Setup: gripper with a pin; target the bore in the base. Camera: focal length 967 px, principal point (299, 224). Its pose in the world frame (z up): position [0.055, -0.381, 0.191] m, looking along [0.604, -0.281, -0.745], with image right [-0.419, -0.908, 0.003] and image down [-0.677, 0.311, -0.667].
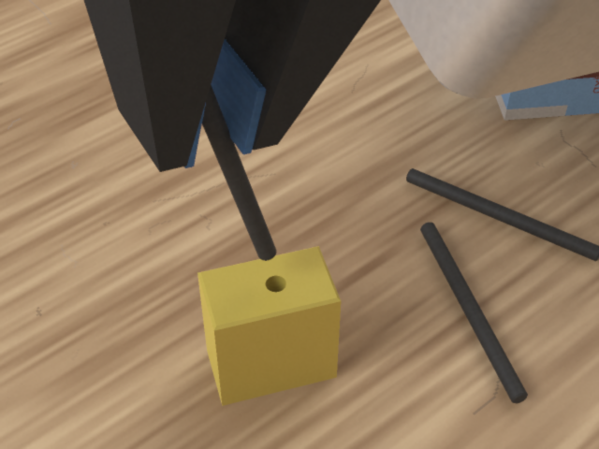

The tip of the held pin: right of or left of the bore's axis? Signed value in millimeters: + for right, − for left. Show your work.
Tip at (267, 253), bore at (275, 283)
Gap along the axis ≈ 7.0 mm
Pushed straight in, it lands at (268, 275)
Its miss has a component of 7.2 px left
Scale that way ≈ 4.71 px/mm
Offset = 7.2 / 4.71 = 1.5 mm
So: -1.5
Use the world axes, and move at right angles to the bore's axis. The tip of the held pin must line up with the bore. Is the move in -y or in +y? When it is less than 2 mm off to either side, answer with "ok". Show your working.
Move right ≈ 1.5 mm, along [-0.38, -0.92, 0.00]
Move away from the camera ≈ -2.4 mm, along [0.92, -0.38, 0.00]
y: 1.5 × -0.92 + -2.4 × -0.38 = -0.5 mm
So: ok
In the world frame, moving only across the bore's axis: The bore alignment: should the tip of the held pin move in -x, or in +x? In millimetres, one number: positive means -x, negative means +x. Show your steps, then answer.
Move right ≈ 1.5 mm, along [-0.38, -0.92, 0.00]
Move away from the camera ≈ -2.4 mm, along [0.92, -0.38, 0.00]
x: 1.5 × -0.38 + -2.4 × 0.92 = -2.8 mm
So: 2.8
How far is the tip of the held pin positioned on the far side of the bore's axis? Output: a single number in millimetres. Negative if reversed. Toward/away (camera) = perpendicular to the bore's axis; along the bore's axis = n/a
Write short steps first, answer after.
Tip at (267, 253), bore at (275, 283)
Gap along the axis ≈ 7.0 mm
Pushed straight in, it lands at (268, 275)
Its miss has a component of 9.0 px away from the camera
Scale that way ≈ 3.69 px/mm
Offset = 9.0 / 3.69 = 2.4 mm
So: 2.4
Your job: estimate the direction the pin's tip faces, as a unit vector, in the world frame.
[-0.04, -0.22, -0.97]
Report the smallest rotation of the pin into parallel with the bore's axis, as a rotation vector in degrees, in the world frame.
[13, -2, 0]
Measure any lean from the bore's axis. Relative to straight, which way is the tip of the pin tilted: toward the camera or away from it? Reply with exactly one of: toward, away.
away
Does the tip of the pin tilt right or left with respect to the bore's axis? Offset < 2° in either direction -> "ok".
right
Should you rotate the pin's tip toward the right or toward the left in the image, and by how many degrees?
Toward the left, 13°
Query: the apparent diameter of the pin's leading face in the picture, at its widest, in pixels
19 px
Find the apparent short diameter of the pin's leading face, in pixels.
15 px
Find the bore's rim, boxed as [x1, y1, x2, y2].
[265, 275, 286, 292]
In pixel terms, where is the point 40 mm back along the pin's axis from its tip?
(213, 121)
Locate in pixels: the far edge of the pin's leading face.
(267, 246)
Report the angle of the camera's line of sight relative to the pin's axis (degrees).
39°
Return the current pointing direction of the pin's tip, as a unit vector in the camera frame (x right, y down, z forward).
[0.21, 0.60, 0.77]
